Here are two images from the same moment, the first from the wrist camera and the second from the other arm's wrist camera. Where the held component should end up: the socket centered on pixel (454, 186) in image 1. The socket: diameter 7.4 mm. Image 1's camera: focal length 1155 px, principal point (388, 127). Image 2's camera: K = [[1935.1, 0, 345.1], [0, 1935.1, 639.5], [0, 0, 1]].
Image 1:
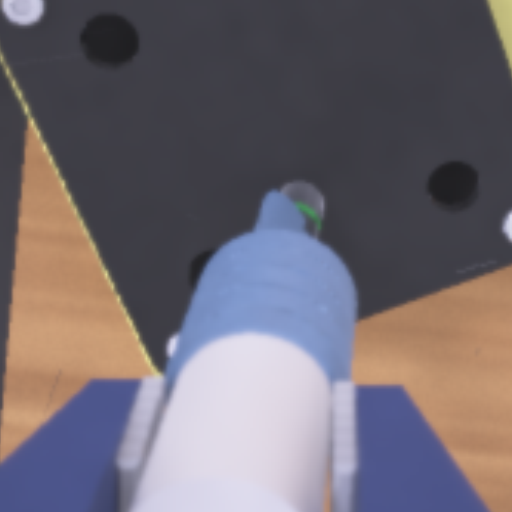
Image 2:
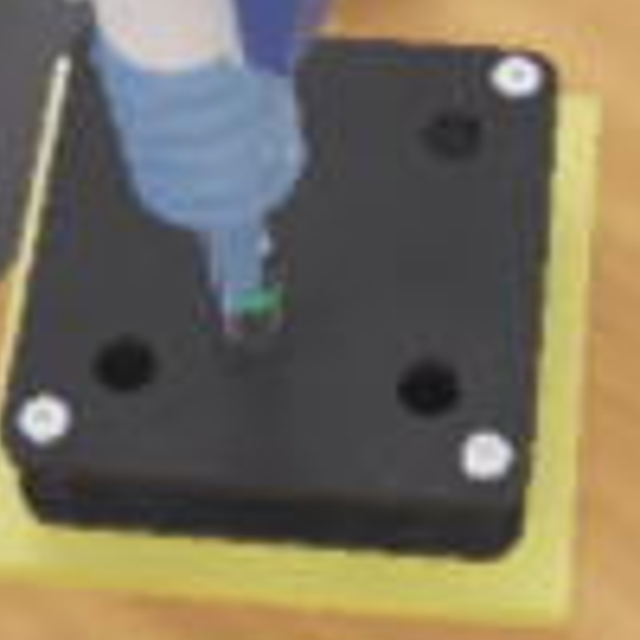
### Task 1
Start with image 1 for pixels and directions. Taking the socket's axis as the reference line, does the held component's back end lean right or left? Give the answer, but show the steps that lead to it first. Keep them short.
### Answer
Tip at (299, 203)
50 mm back along its center line: (256, 396)
If it were straight, that would be at (302, 400)
The difference has a component of 44.7 px left
At about 10.68 px/mm, that's 44.7 / 10.68 = 4.2 mm
Its back end leans asin(4.2 / 50) = 5° that way, so its tip points right
=> left

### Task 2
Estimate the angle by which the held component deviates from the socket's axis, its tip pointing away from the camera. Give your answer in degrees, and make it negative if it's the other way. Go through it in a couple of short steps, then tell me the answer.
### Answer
Tip at (299, 203)
50 mm back along its center line: (256, 396)
If it were straight, that would be at (302, 400)
The difference has a component of 12.0 px closer to the camera
At about 9.45 px/mm, that's 12.0 / 9.45 = 1.3 mm
Its back end leans asin(1.3 / 50) = 1° that way, so its tip points farther from the camera
=> 1
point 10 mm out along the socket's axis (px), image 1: (464, 214)
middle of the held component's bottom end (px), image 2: (257, 329)
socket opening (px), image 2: (429, 388)
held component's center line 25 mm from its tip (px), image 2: (224, 192)
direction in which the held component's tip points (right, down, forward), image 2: [0.09, 0.43, 0.90]
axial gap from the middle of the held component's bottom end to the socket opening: 0.4 mm
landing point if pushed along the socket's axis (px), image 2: (257, 331)
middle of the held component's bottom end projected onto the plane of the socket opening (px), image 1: (299, 202)
